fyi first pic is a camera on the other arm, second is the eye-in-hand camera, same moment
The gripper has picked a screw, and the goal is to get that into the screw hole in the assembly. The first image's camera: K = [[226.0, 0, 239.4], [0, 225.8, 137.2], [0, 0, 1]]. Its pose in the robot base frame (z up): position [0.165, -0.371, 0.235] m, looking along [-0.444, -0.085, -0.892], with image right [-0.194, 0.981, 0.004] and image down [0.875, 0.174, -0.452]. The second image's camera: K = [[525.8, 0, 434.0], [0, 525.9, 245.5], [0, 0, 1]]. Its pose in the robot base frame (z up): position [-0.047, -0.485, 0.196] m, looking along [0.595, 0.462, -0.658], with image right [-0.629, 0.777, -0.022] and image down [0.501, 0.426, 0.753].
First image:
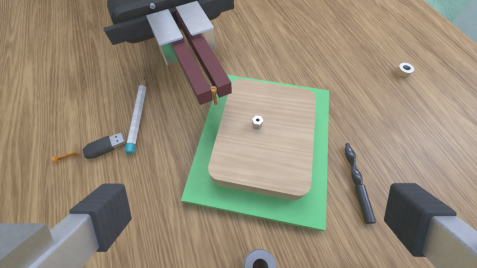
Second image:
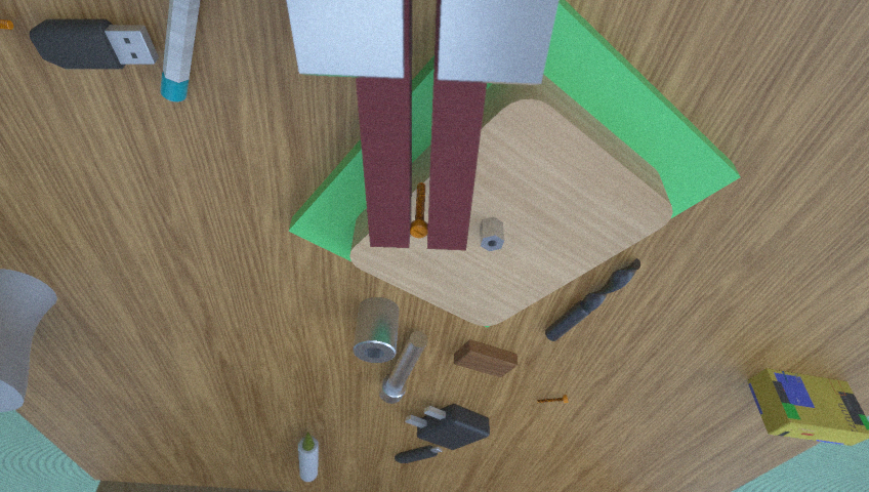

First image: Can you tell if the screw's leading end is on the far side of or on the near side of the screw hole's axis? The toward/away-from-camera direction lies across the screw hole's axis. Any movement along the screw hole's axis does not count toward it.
far side

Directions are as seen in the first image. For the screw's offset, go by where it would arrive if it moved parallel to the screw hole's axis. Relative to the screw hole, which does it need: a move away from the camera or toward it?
toward

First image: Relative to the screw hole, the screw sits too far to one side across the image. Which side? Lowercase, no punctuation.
left

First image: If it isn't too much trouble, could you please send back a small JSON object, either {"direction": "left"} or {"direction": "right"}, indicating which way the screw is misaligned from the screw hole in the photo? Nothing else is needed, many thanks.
{"direction": "left"}
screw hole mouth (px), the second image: (492, 243)
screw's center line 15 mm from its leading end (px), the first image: (214, 93)
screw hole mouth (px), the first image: (257, 119)
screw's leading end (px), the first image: (215, 104)
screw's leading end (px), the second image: (421, 185)
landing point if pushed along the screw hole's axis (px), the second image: (421, 181)
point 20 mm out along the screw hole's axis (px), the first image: (259, 106)
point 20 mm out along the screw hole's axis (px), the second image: (495, 285)
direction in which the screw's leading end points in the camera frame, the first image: [0.00, 0.45, 0.89]
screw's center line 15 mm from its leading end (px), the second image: (419, 217)
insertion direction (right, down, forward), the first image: [0.00, 0.45, 0.89]
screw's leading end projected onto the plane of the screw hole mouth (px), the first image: (216, 105)

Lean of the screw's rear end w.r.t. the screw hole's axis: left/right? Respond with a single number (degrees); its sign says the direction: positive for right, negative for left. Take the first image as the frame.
0.0

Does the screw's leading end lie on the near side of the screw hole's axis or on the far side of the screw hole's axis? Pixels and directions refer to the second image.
near side

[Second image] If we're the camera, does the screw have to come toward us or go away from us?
away from us
